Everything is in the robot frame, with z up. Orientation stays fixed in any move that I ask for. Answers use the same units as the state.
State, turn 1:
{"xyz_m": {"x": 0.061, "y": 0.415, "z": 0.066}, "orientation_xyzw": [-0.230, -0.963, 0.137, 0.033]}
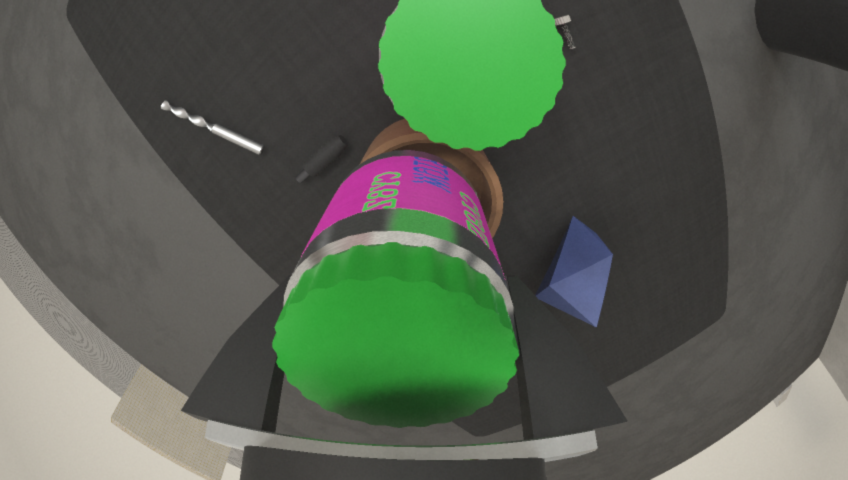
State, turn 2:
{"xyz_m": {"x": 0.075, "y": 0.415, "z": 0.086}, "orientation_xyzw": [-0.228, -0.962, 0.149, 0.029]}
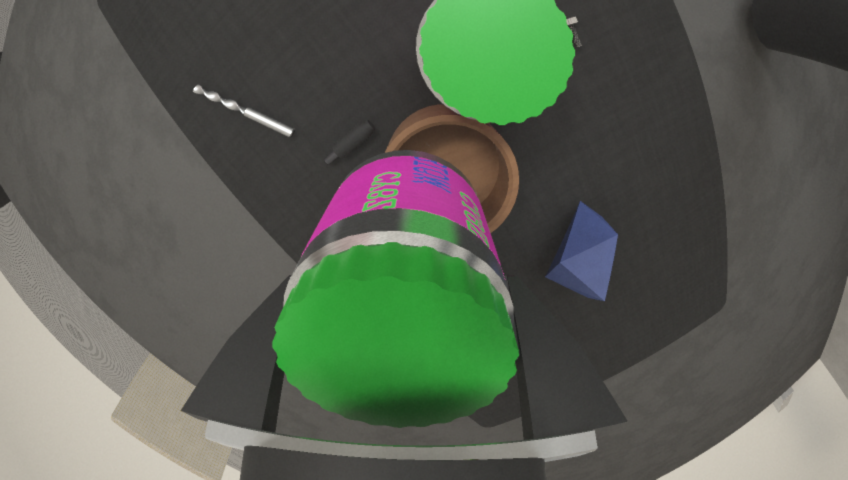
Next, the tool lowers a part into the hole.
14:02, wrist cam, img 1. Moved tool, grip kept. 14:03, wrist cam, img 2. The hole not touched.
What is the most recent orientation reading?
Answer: [-0.228, -0.962, 0.149, 0.029]
